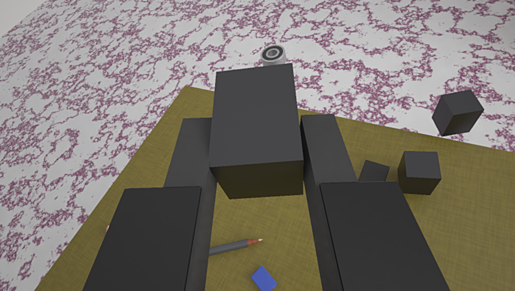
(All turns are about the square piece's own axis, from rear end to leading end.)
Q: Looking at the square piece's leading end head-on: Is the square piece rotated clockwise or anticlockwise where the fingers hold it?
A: clockwise
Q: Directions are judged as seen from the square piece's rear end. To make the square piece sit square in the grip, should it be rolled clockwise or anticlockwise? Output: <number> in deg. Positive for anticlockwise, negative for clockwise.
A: -7
